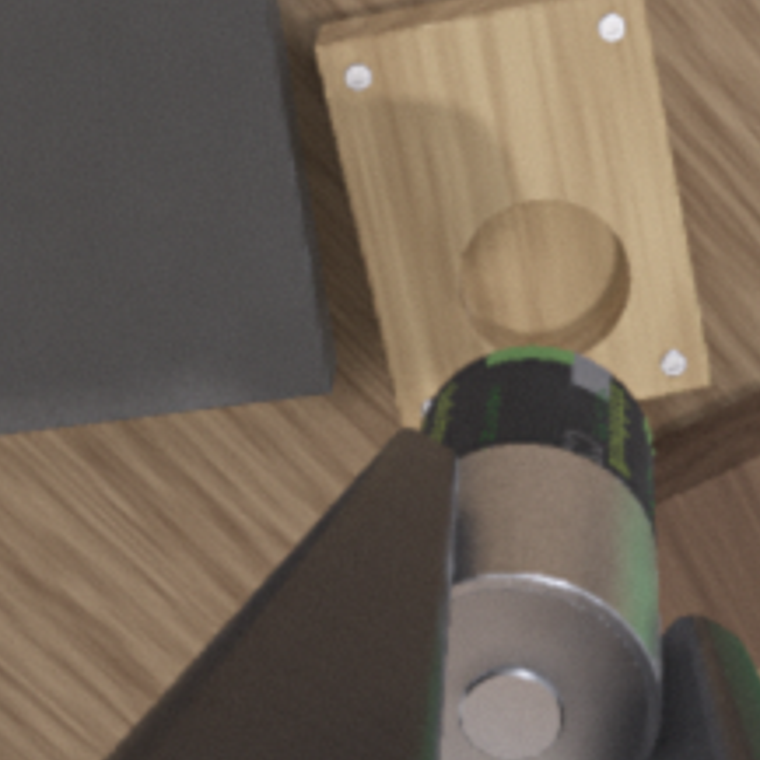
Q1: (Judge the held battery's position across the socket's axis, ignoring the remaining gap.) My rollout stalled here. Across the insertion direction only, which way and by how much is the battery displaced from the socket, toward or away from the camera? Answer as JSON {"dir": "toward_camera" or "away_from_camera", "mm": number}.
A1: {"dir": "toward_camera", "mm": 11}
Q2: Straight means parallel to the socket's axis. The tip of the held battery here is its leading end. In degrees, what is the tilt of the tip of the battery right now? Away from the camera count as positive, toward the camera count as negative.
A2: -2°
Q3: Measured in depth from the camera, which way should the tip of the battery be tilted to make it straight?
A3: Away from the camera
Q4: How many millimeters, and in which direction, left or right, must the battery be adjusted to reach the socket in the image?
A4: 3 mm, right
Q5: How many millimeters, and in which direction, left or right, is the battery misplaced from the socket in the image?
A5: 3 mm, left
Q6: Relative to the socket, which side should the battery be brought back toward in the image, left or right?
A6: Right
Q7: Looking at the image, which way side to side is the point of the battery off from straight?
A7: Right
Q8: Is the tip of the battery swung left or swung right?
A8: It's swung right.
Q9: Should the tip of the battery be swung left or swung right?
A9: It should be swung left.
